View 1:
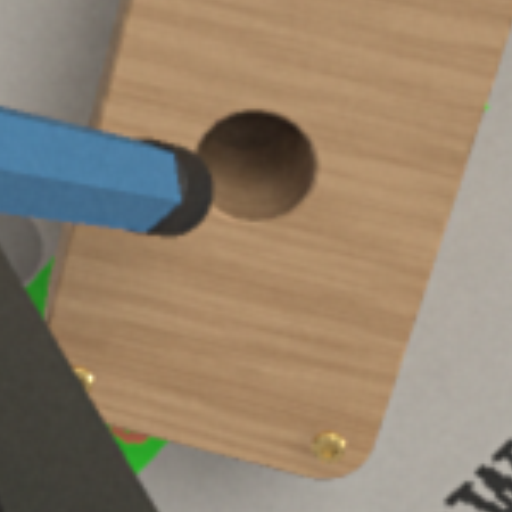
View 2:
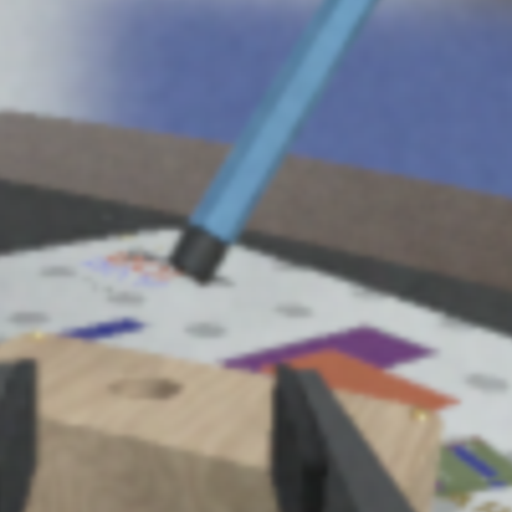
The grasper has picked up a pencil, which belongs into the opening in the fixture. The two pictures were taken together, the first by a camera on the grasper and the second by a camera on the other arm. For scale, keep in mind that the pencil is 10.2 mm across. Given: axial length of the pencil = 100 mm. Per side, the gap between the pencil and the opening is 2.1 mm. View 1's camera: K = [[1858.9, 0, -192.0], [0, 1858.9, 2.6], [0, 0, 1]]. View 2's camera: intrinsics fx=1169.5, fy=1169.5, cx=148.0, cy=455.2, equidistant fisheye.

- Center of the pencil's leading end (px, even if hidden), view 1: (172, 191)
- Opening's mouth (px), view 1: (254, 167)
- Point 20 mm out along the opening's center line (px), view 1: (261, 234)
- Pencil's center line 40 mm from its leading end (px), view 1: (14, 161)
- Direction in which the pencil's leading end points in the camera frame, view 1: [0.53, 0.15, 0.83]
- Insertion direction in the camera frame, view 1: [0.19, -0.29, 0.94]
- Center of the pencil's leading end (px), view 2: (185, 275)
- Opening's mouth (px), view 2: (145, 386)
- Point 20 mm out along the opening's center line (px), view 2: (149, 291)
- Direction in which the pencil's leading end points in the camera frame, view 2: [-0.51, 0.86, 0.10]
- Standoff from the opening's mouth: 21 mm
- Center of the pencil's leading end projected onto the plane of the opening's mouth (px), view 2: (180, 373)
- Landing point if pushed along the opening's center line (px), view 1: (172, 125)
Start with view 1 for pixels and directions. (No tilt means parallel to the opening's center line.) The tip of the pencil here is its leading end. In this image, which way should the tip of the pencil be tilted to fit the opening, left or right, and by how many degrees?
Left, 20 degrees
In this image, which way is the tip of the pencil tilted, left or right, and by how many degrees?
Right, 20 degrees
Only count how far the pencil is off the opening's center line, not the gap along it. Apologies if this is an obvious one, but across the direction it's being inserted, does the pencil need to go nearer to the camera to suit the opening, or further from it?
further
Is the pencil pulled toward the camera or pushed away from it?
pulled
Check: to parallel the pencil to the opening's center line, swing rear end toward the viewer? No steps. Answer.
No
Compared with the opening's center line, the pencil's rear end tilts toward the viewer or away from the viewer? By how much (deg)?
Toward, 27 degrees
